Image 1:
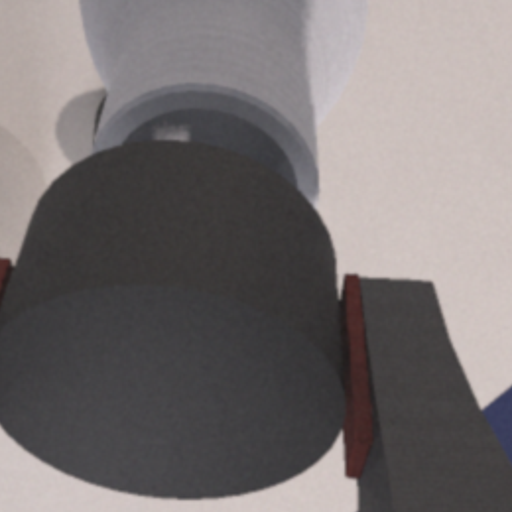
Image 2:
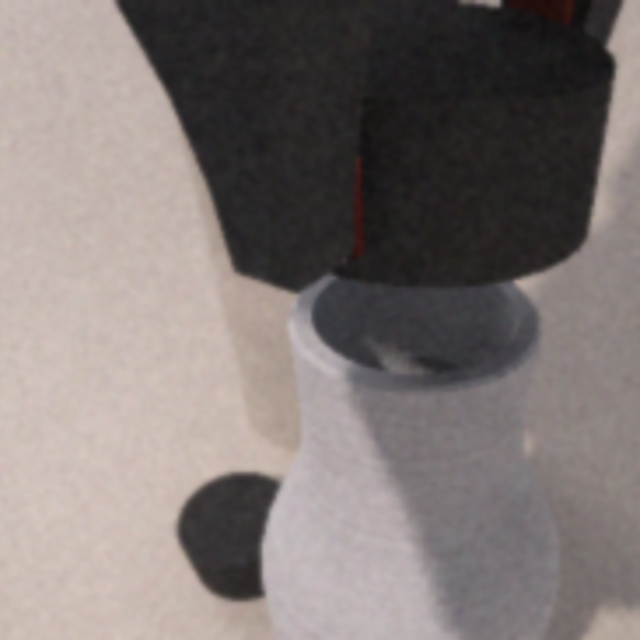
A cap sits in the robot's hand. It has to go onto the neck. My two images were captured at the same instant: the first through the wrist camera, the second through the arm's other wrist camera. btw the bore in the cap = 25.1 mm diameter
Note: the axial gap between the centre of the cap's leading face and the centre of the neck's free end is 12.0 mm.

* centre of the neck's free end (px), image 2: x=415, y=311
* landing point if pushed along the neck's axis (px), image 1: x=194, y=197

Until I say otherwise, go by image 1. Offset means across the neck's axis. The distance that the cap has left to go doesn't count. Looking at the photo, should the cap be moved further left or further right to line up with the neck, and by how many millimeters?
Further right, 1.1 mm

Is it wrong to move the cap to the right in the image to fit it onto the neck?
No
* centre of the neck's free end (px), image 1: x=204, y=197
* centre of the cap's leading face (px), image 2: x=423, y=204
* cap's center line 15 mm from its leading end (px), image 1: x=168, y=402
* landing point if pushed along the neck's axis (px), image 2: x=421, y=306
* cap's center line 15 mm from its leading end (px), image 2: x=424, y=55
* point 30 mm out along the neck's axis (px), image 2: x=415, y=25
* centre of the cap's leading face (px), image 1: x=184, y=275
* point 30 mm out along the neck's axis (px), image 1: x=178, y=432
